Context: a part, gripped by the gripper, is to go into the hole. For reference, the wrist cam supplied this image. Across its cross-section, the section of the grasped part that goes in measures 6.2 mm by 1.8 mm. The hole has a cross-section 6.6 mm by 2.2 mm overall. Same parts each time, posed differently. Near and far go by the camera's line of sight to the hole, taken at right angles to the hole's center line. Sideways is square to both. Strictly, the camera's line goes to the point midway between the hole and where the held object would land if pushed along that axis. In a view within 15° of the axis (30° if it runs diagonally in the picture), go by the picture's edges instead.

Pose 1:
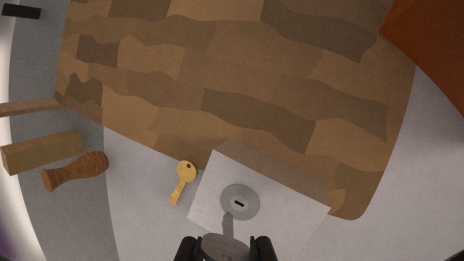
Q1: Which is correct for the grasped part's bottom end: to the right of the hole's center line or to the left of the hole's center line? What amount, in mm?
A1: 3.0 mm left

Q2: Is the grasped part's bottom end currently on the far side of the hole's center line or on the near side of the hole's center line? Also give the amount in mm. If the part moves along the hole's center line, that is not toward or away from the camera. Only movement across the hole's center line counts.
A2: 3.4 mm to the far side
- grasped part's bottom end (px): (227, 212)
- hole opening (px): (239, 203)
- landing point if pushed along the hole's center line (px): (233, 204)
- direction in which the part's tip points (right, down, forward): [-0.01, -0.01, 1.00]
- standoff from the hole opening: 10.8 mm

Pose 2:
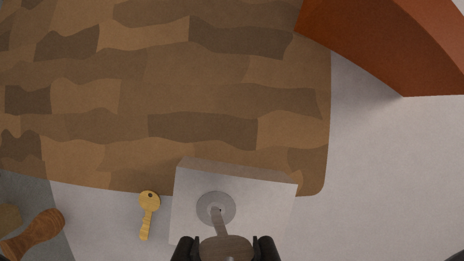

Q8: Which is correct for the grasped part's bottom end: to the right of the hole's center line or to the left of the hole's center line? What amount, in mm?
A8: 1.8 mm left

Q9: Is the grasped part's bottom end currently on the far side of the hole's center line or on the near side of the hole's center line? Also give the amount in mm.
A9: 7.5 mm to the near side
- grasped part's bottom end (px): (213, 207)
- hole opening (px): (216, 210)
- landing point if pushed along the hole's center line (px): (213, 199)
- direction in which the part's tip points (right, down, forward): [-0.20, -0.11, 0.97]
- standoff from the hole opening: 12.1 mm

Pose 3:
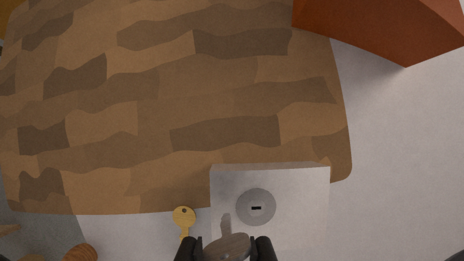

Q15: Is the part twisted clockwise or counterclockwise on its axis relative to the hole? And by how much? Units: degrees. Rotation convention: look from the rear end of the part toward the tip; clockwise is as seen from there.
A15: 23° counterclockwise

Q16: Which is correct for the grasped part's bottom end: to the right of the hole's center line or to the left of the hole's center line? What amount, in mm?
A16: 20.0 mm left
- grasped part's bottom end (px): (225, 214)
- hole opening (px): (256, 208)
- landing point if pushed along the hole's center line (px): (225, 210)
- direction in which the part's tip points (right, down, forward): [-0.03, 0.02, 1.00]
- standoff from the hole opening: 8.2 mm

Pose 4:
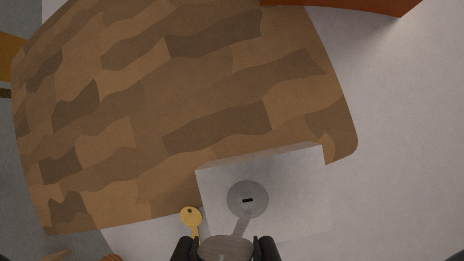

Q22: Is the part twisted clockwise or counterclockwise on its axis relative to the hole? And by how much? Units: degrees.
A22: 13° clockwise

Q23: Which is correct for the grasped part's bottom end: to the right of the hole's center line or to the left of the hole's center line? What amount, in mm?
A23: 1.7 mm right

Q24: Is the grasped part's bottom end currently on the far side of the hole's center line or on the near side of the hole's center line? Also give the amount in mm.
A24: 3.9 mm to the far side
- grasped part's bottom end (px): (248, 211)
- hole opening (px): (247, 200)
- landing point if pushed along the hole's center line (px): (249, 206)
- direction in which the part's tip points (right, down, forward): [0.28, -0.05, 0.96]
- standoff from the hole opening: 8.3 mm

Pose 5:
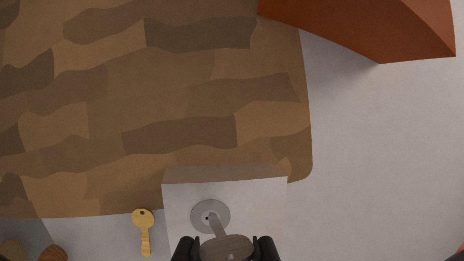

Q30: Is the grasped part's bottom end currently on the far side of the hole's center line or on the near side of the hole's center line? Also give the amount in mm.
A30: 8.0 mm to the near side
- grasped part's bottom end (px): (210, 213)
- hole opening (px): (210, 217)
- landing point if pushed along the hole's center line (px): (209, 207)
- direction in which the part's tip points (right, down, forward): [-0.24, -0.01, 0.97]
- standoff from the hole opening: 7.9 mm

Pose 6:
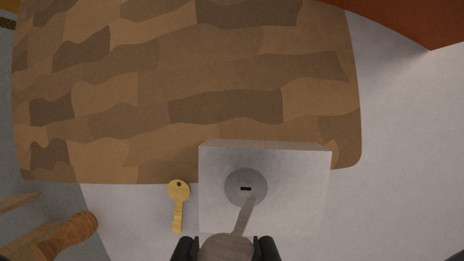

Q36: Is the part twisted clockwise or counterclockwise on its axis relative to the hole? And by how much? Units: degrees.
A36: 3° counterclockwise

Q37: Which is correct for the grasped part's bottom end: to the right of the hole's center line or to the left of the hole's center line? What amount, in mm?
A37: 4.4 mm right

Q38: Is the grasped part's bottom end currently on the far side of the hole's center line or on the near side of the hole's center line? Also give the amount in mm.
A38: 0.5 mm to the far side
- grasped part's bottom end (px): (253, 195)
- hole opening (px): (245, 188)
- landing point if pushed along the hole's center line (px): (252, 189)
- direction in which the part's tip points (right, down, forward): [0.33, -0.34, 0.88]
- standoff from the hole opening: 8.9 mm

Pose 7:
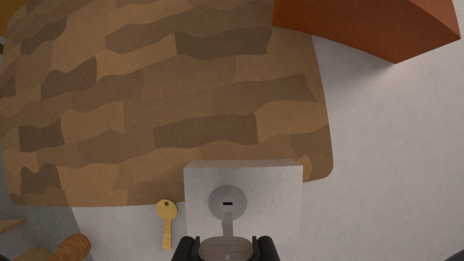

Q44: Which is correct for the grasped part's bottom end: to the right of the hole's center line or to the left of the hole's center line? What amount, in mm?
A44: 0.0 mm

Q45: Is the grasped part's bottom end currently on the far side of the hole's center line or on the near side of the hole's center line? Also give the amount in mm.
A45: 0.0 mm
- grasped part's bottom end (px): (227, 212)
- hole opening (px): (227, 203)
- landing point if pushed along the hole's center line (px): (227, 203)
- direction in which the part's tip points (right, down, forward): [-0.01, -0.01, 1.00]
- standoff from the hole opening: 16.9 mm

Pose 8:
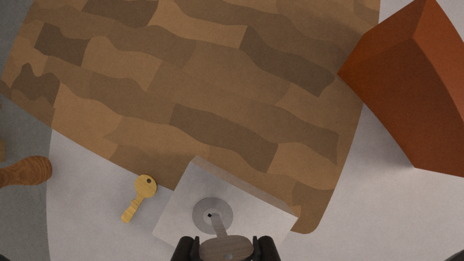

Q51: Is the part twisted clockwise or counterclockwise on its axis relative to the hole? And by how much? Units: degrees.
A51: 35° counterclockwise

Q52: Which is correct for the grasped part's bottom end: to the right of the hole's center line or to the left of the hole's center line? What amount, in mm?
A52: 0.4 mm right

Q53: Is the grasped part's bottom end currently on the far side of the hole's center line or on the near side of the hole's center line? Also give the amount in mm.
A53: 5.1 mm to the near side
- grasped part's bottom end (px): (213, 214)
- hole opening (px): (212, 216)
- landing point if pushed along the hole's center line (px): (214, 209)
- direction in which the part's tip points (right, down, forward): [-0.20, 0.01, 0.98]
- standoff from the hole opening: 7.6 mm
